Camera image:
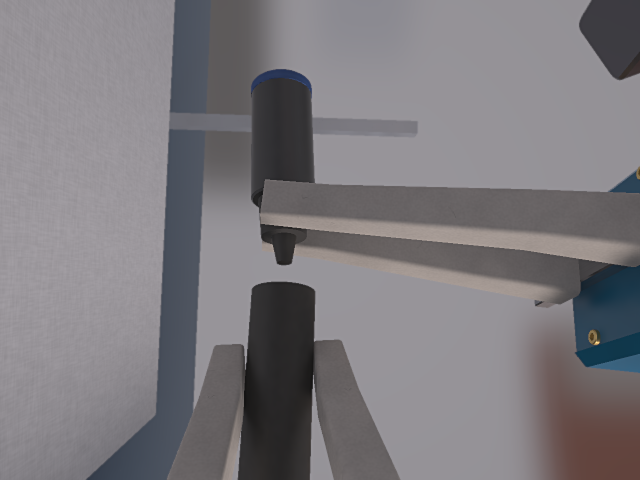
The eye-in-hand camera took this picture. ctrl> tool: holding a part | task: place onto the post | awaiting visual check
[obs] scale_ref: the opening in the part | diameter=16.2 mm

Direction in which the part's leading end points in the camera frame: [0.03, -0.93, 0.36]
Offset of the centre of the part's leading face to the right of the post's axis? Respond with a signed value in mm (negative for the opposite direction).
-0.3
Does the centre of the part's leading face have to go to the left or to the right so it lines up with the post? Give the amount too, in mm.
Right, 0.3 mm
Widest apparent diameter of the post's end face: 15 px
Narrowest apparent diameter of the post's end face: 5 px
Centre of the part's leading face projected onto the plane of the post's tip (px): (283, 262)
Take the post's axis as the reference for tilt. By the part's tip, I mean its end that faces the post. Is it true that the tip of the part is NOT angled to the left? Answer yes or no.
yes
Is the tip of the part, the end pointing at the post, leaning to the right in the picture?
Yes
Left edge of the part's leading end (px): (251, 289)
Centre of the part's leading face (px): (283, 290)
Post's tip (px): (284, 262)
